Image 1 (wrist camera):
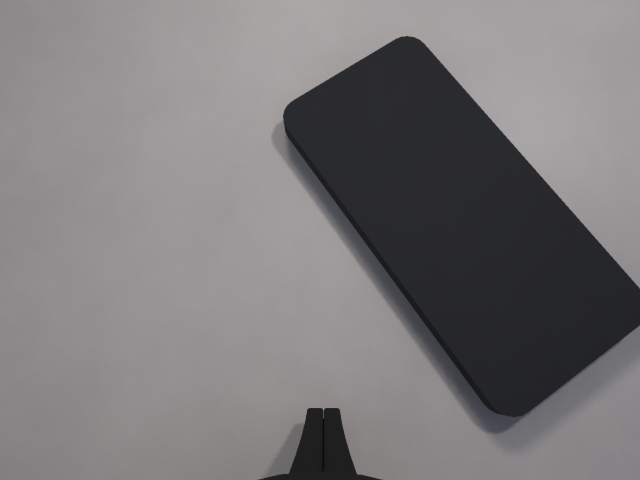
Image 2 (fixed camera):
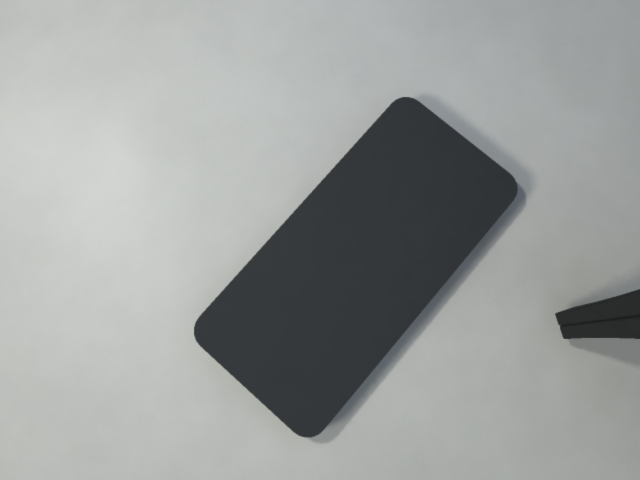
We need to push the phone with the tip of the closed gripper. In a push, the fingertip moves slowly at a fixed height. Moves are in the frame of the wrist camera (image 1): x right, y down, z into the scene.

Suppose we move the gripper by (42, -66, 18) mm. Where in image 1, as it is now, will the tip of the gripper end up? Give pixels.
(428, 241)

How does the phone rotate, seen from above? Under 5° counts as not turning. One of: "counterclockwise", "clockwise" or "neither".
neither

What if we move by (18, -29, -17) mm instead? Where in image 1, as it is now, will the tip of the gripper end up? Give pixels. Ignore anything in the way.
(378, 357)

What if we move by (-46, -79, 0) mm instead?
(195, 206)
